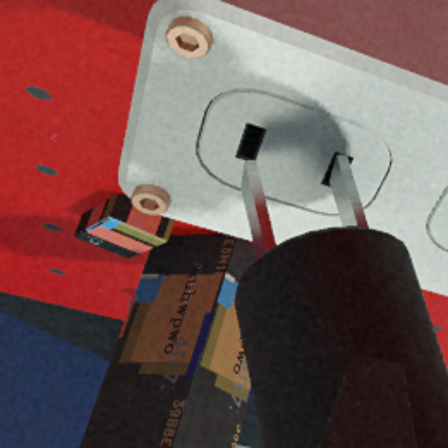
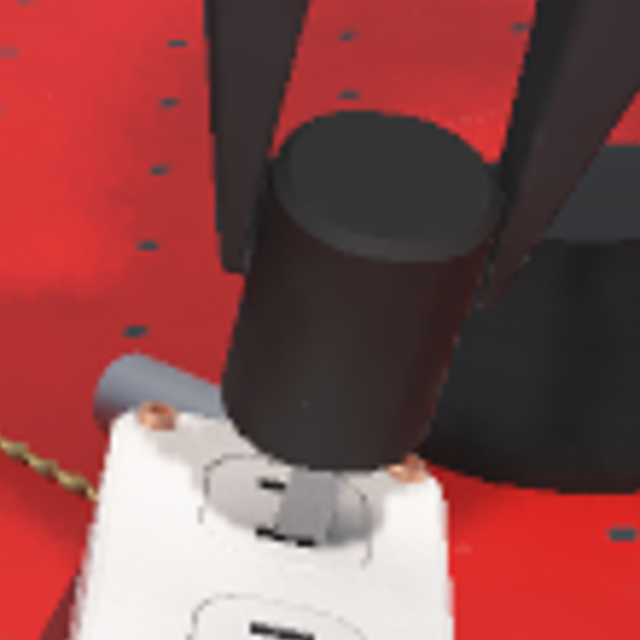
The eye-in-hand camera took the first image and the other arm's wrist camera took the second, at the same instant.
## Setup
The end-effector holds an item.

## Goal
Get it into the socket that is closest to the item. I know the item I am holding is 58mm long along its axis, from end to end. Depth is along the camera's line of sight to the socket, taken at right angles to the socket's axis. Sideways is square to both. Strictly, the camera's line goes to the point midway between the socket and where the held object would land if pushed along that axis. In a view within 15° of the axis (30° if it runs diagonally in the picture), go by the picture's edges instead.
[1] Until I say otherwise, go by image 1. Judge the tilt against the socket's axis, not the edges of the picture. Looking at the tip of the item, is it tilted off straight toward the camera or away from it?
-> Toward
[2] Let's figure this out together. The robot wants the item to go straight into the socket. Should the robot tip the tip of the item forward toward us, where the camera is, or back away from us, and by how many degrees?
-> Back away from us, 4 degrees.
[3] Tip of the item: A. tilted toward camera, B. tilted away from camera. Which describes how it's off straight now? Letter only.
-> A
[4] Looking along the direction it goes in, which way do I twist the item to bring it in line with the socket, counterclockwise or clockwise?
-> Twist it 7° clockwise.
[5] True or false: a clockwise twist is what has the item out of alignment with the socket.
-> False
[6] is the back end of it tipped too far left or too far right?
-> right
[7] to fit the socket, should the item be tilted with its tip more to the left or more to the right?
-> right
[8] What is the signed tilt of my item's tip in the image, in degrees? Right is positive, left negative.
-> -23°
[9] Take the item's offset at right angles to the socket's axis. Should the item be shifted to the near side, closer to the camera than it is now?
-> No
